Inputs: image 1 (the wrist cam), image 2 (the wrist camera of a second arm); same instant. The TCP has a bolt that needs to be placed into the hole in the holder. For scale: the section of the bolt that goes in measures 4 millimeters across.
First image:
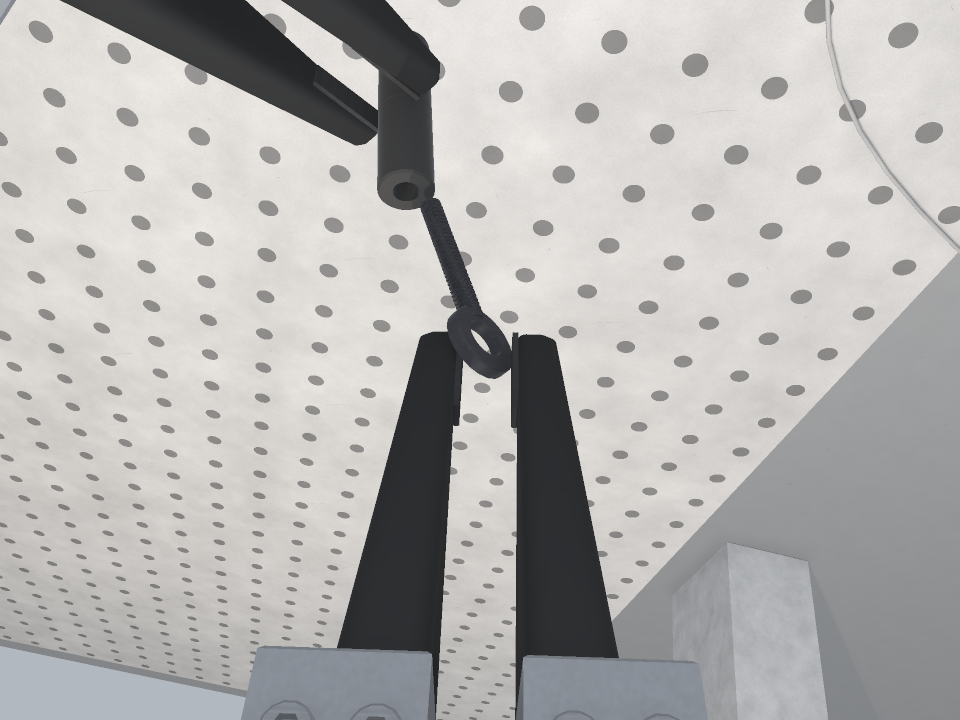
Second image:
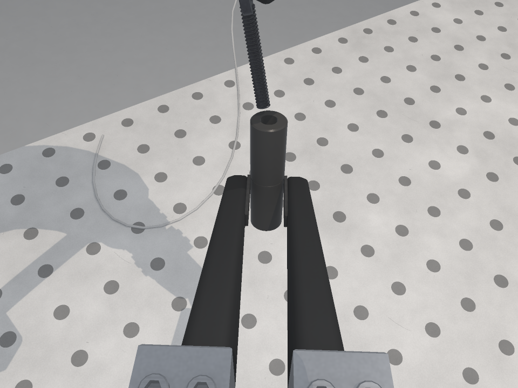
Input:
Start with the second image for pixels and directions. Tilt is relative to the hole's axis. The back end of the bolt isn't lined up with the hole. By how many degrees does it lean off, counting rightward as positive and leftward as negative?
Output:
-10°
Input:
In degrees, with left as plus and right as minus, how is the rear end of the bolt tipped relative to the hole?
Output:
+10°
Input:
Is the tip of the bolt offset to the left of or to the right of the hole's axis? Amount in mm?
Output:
1.6 mm left
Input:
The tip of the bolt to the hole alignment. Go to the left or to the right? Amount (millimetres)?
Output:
1.6 mm right
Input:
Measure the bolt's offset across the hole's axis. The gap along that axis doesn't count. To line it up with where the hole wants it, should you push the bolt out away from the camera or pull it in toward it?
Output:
Pull in
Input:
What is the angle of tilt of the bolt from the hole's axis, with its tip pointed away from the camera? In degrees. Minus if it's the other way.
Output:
-10
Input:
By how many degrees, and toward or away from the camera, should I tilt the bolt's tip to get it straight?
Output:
10 degrees, away from the camera.
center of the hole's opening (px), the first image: (406, 191)
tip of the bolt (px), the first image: (430, 205)
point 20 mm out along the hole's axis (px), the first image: (407, 280)
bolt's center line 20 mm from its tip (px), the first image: (462, 290)
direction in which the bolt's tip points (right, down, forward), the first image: [-0.30, -0.81, 0.51]
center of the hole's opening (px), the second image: (268, 119)
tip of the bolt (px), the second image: (263, 106)
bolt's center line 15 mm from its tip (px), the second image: (254, 52)
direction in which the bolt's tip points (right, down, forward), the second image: [0.16, 0.83, 0.53]
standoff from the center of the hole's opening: 1.5 mm
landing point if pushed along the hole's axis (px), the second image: (263, 111)
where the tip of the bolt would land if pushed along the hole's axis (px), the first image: (430, 198)
